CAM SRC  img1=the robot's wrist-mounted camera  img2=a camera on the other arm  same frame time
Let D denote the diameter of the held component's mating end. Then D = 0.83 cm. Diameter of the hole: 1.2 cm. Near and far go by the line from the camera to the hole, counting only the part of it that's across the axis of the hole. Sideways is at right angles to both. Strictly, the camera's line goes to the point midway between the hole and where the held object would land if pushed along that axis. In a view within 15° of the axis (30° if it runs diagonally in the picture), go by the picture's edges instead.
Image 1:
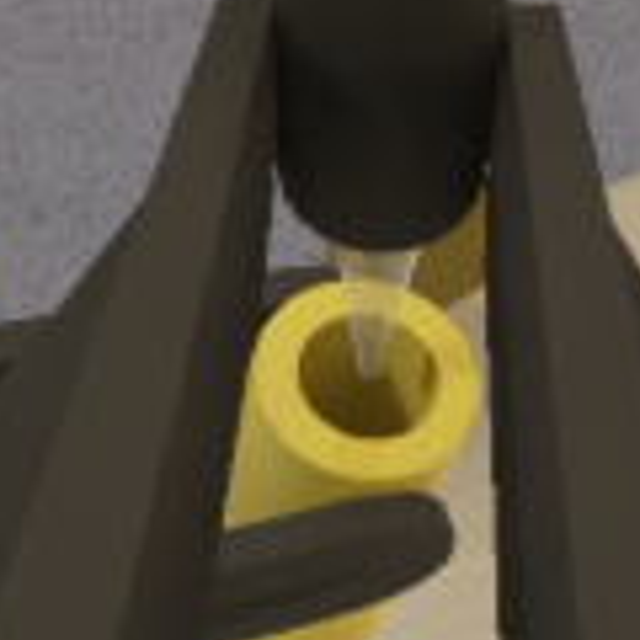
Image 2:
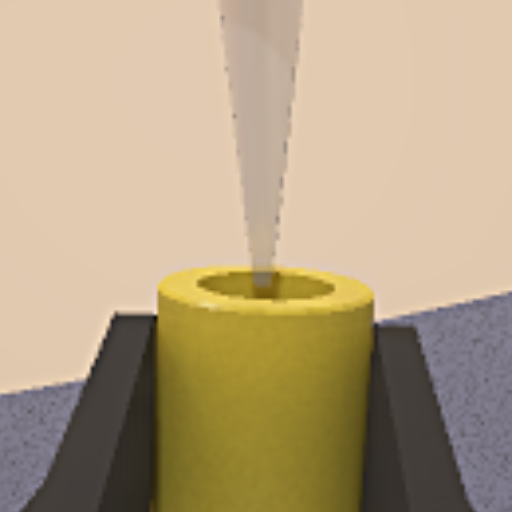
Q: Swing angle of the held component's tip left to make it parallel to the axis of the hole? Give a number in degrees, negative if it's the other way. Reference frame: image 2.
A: 3

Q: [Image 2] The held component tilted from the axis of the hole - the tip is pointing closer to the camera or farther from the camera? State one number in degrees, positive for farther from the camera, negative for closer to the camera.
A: 9

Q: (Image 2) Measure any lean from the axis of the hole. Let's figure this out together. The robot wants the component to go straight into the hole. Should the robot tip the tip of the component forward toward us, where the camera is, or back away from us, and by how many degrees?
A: Forward toward us, 9 degrees.

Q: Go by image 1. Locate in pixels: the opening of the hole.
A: (368, 376)

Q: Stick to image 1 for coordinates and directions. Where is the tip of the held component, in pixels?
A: (369, 370)

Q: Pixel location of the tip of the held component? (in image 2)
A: (262, 282)

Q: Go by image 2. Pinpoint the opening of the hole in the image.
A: (266, 285)

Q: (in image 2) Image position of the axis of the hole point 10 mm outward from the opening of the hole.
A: (271, 171)

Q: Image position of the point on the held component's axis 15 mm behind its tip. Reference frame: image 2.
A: (261, 115)

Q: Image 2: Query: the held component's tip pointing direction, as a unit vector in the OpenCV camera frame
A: [0.02, 0.98, 0.22]

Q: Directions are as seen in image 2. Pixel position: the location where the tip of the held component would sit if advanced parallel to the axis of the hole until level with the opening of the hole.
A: (262, 284)

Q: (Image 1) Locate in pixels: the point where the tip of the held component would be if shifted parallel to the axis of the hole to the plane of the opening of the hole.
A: (368, 371)
